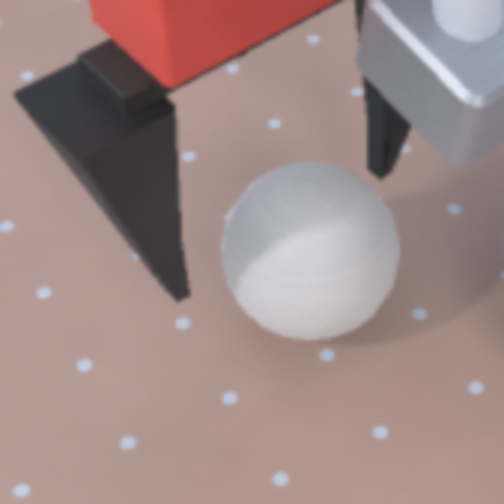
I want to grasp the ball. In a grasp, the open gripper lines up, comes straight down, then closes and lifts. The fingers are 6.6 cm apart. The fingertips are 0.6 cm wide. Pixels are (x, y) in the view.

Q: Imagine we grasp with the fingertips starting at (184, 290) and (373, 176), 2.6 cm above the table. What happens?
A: It's held firmly, and lifts cleanly.
